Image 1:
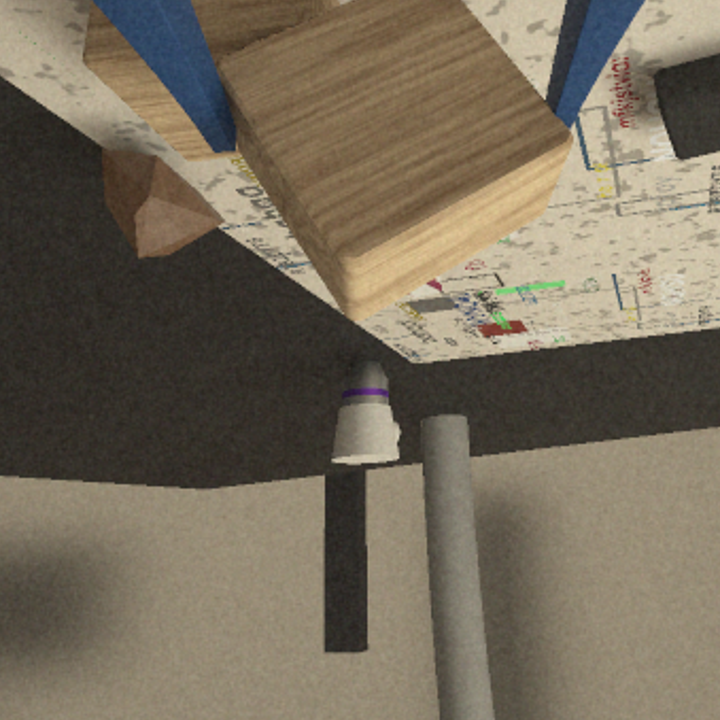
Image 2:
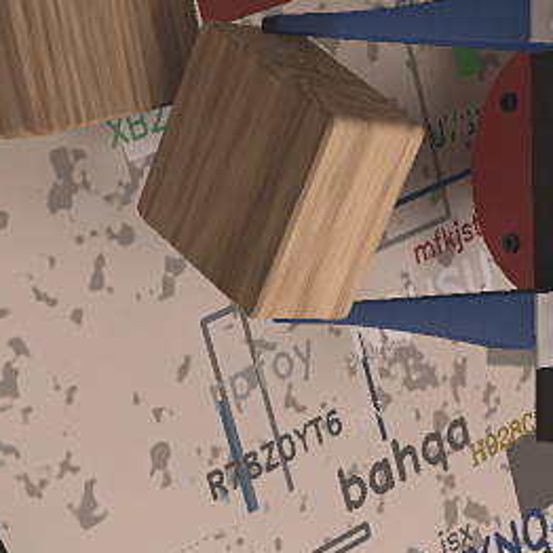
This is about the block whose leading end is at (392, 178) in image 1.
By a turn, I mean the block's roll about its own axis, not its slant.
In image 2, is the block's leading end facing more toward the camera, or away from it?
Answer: toward
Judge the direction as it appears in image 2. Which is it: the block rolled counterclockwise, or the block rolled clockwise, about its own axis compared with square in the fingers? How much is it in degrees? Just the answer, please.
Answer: clockwise, 31°
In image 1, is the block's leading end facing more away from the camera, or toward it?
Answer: away
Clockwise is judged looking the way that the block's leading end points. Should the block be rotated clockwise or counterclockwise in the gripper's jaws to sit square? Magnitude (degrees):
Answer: clockwise, 31°
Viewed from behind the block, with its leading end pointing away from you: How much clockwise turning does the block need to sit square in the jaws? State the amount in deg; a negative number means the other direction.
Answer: 31
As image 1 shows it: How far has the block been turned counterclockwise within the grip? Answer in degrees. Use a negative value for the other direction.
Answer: 31
